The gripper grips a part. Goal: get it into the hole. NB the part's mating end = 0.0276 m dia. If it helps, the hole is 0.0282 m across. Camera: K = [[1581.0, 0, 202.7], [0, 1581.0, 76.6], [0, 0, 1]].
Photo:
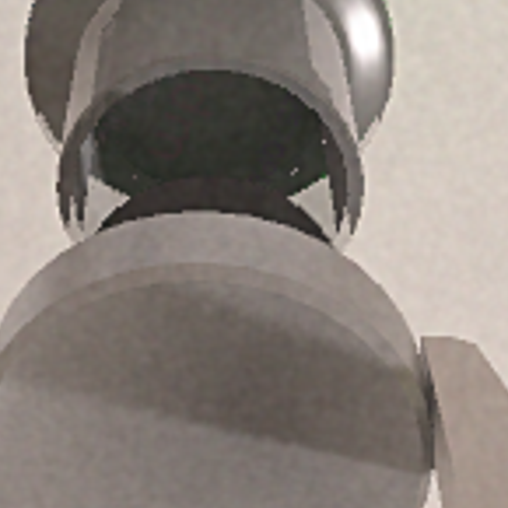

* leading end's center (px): (211, 291)
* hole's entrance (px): (210, 193)
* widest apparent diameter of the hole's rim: 274 px
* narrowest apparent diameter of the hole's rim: 237 px
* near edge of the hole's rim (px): (209, 69)
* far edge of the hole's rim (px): (211, 307)
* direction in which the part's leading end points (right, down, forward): [0.04, -0.44, 0.90]
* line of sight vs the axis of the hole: 30 degrees
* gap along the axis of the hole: 11 mm
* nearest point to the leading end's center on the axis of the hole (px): (210, 252)
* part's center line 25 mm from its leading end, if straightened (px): (212, 460)
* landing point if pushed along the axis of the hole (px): (210, 231)
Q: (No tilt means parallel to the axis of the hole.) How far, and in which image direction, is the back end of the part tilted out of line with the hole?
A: 2° to the left
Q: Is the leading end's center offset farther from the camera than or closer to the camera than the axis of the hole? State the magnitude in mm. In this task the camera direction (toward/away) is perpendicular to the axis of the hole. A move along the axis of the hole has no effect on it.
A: farther, 5 mm
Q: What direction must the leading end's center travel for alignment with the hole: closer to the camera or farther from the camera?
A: closer
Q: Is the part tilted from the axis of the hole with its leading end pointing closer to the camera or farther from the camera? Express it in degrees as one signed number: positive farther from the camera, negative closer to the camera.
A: 0
